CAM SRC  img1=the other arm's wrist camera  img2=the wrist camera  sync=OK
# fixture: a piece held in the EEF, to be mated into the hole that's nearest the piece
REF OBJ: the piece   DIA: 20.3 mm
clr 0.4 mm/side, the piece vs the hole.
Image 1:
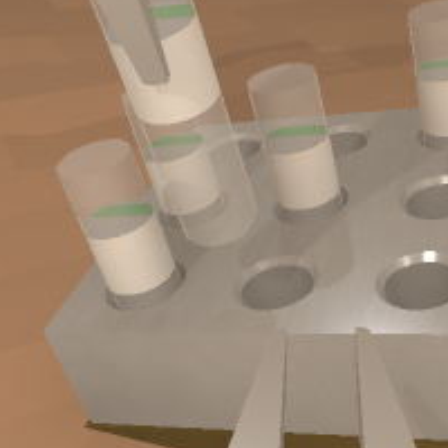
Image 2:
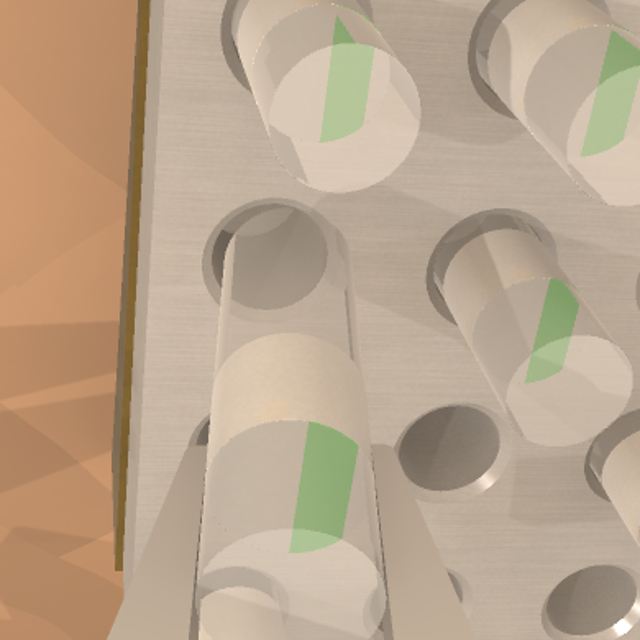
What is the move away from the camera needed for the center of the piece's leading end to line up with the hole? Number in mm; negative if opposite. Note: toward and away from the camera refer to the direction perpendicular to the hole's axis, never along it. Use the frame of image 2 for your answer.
10
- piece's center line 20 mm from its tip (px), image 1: (200, 163)
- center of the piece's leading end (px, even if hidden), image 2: (288, 263)
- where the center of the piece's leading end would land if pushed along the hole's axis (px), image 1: (241, 284)
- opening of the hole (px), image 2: (271, 262)
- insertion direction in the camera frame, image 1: [0.20, 0.78, 0.59]
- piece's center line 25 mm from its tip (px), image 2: (288, 345)
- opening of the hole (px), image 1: (275, 281)
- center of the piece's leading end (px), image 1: (221, 223)
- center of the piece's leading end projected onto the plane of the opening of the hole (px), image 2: (271, 210)
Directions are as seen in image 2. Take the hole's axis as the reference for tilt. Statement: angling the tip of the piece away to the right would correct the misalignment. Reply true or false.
false
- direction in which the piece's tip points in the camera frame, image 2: [0.00, -0.55, 0.83]
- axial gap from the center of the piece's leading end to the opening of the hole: 21 mm
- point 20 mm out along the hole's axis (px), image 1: (258, 222)
